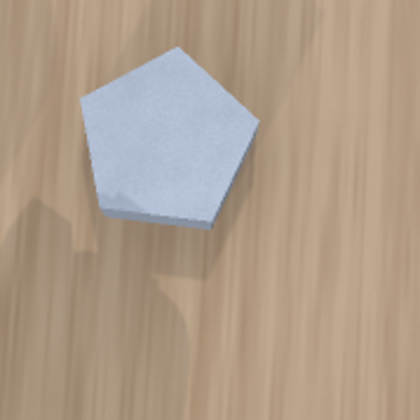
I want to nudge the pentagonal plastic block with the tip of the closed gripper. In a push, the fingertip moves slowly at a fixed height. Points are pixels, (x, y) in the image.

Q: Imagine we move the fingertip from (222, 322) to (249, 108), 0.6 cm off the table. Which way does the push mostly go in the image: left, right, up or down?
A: up

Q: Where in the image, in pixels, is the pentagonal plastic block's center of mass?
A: (166, 145)

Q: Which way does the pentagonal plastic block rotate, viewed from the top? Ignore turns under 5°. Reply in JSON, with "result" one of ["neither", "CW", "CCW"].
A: {"result": "CCW"}
